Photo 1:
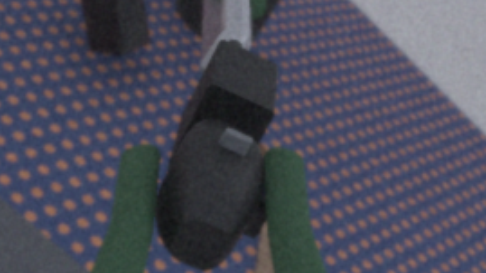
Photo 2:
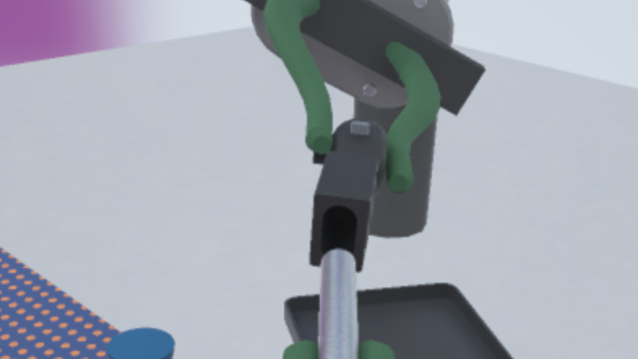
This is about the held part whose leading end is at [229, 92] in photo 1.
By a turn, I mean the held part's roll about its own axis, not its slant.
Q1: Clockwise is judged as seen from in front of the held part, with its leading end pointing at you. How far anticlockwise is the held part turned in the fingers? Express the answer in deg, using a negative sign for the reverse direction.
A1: +23
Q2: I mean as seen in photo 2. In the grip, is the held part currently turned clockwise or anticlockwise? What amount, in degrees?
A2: anticlockwise, 23°
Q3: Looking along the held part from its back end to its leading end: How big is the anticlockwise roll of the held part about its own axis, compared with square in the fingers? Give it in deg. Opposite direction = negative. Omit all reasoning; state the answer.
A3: -23
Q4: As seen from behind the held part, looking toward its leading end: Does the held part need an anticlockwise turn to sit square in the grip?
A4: yes
